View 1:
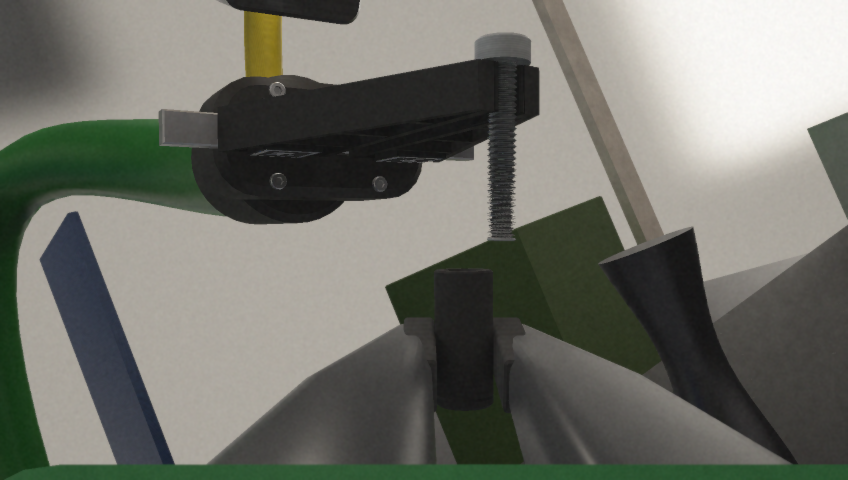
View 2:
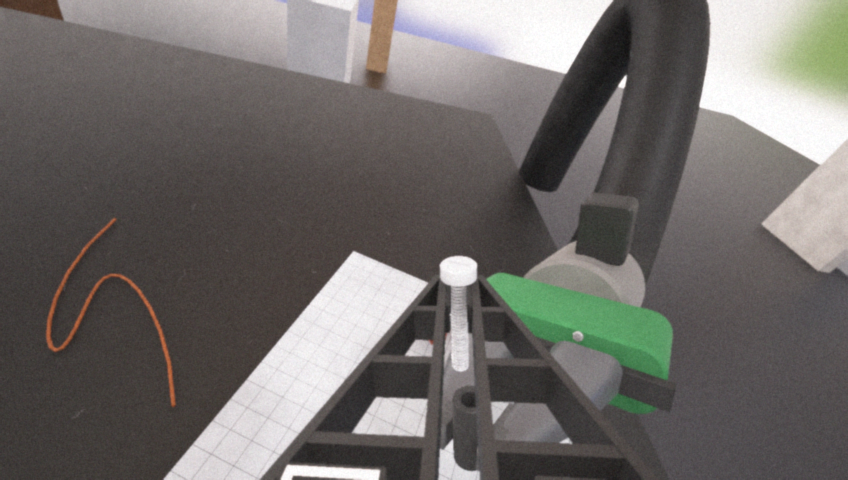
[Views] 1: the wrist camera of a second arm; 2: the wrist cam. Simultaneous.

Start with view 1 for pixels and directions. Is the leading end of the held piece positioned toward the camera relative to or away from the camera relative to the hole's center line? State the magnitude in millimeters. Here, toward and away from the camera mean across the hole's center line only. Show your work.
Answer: View 1: tip at [501, 240], hole at [463, 269]
View 2: tip at [460, 366], hole at [470, 398]
Let g be the gap along the axis, d the offset away from view 1's camera, and s the offset to the right in view 1
s ≈ 7.8 mm
In view 1 it looks 5.9 mm out along the axis: 1.0 g + 0.06 d = 5.9
In view 2 it looks 10.3 mm out along the axis: 0.7 g - 0.6 d + 0.39 s = 10.3
Solving: g = 6.2 mm, d = -4.9 mm
Answer: 4.9 mm toward
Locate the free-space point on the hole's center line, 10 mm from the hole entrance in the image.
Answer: [463, 222]
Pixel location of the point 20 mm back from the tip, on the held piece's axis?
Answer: [501, 141]
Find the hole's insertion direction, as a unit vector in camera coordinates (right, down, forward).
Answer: [0.01, 1.00, 0.02]
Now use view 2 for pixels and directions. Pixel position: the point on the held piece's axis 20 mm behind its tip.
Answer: [459, 318]
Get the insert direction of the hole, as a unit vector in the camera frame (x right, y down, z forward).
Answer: [0.04, 0.92, 0.39]
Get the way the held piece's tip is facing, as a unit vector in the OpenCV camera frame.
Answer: [0.05, 0.92, 0.39]
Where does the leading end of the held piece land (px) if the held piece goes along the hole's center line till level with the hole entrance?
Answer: [460, 379]
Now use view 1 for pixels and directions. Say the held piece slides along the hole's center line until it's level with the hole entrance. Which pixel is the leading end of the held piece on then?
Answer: [501, 271]
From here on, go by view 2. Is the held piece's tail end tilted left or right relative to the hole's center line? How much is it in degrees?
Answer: 1° left
